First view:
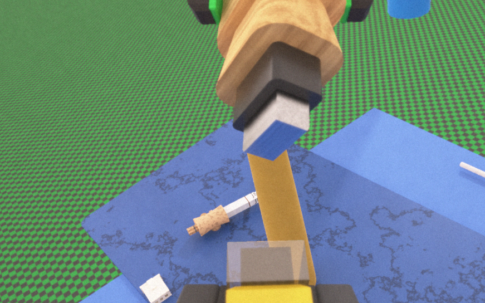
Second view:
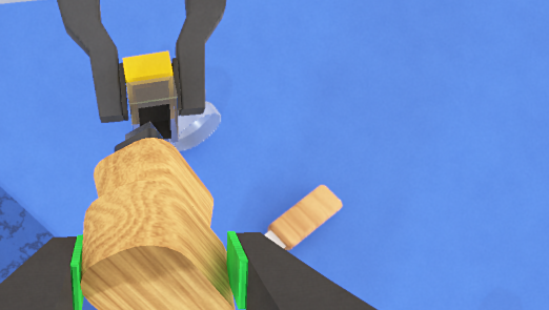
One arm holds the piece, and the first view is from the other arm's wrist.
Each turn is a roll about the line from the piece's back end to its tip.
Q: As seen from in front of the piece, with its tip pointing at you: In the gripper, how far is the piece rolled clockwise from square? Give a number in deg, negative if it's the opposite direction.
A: +32
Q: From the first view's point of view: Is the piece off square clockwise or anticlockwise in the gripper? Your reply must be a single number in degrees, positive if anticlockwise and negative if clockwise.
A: -32
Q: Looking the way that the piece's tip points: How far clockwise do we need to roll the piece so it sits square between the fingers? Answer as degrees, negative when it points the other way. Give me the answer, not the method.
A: +32
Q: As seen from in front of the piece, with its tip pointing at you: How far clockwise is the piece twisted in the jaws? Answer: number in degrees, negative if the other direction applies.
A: +32
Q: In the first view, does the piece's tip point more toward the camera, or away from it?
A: Toward
